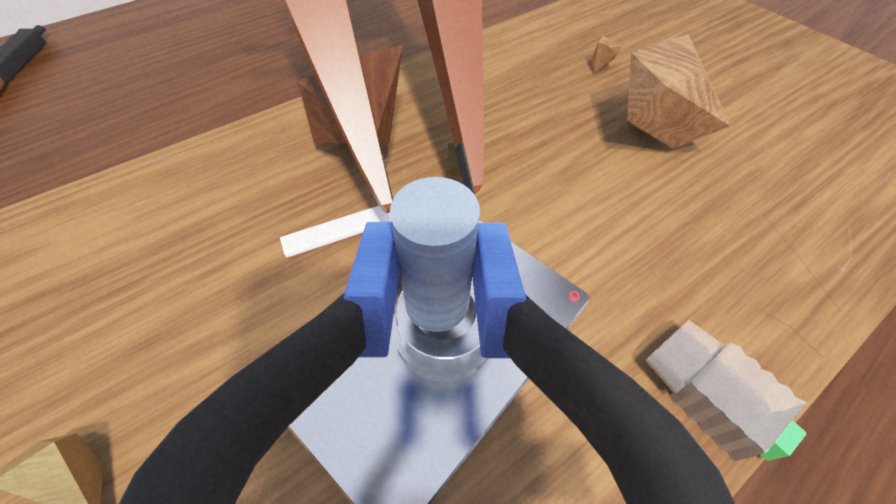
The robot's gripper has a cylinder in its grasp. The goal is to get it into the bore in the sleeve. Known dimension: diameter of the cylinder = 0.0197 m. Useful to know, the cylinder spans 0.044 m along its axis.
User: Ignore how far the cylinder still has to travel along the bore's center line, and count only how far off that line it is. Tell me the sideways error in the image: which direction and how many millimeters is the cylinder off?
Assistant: Left, 3 mm

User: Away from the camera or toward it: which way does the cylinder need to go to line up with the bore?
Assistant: away

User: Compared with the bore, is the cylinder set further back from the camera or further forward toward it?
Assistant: Further forward

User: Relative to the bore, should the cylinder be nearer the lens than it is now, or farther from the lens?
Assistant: Farther
